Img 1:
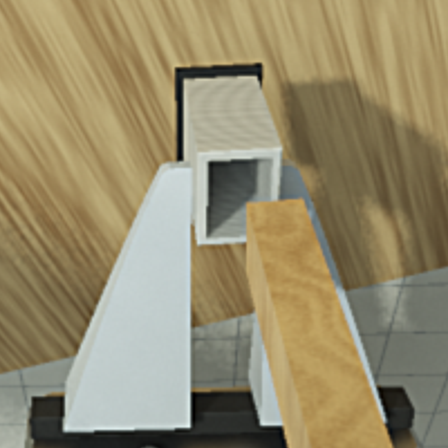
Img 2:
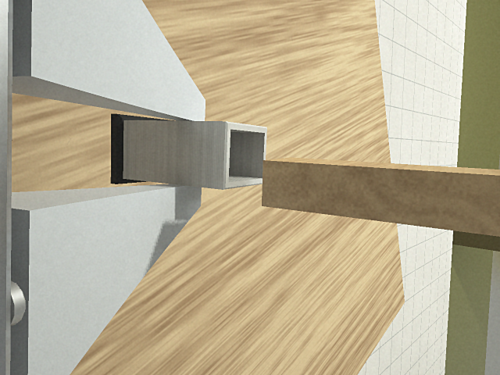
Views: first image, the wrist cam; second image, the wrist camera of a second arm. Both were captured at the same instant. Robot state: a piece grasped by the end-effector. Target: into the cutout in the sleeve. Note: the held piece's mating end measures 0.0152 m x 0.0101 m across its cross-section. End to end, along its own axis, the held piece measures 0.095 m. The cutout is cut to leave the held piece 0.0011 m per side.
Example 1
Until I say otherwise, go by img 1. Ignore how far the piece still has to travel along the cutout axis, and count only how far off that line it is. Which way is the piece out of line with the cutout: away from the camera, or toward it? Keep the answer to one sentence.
It is out of line away from the camera.
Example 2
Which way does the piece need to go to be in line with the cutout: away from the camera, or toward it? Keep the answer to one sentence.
It needs to go toward the camera.
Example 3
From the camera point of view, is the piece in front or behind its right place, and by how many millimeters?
Behind, 4 mm
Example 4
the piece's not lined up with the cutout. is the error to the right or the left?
to the right
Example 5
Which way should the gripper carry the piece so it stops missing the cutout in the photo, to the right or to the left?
It should carry it to the left.
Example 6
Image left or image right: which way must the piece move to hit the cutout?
Image left
